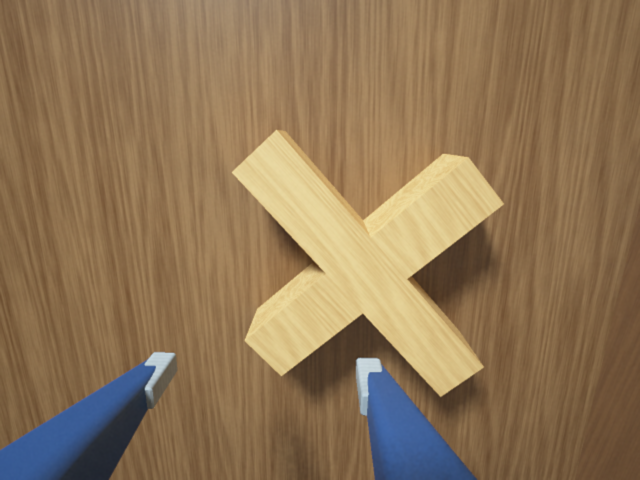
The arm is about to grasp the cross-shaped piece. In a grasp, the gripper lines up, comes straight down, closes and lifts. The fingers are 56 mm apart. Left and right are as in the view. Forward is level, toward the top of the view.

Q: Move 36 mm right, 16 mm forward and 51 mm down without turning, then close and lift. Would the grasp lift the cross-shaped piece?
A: Yes.

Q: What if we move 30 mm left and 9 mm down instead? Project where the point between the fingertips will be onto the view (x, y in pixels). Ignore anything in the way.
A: [181, 348]

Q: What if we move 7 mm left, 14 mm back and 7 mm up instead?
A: [241, 418]

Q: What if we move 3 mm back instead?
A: [266, 373]

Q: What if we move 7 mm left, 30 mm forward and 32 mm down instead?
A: [256, 244]

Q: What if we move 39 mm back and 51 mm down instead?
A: [286, 373]

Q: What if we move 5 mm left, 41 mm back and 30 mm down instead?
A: [269, 408]
